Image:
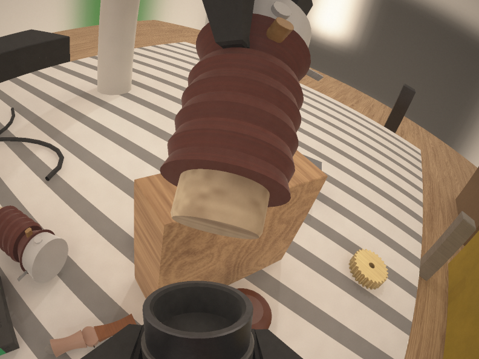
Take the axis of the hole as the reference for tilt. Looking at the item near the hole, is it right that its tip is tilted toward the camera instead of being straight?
Yes
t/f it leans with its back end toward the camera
false
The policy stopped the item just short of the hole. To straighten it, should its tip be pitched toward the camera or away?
Its tip should be pitched away from the camera.
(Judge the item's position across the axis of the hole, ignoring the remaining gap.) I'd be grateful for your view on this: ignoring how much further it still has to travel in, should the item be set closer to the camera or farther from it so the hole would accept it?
farther
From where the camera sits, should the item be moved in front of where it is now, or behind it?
behind
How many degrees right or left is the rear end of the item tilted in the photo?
11.9° right.
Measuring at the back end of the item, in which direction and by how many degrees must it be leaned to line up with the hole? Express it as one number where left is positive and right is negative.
+11.9°
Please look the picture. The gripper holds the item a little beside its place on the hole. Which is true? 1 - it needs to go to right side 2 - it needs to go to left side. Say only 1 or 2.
2
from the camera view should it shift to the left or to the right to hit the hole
to the left
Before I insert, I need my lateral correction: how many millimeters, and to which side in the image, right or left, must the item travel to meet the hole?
4 mm, left
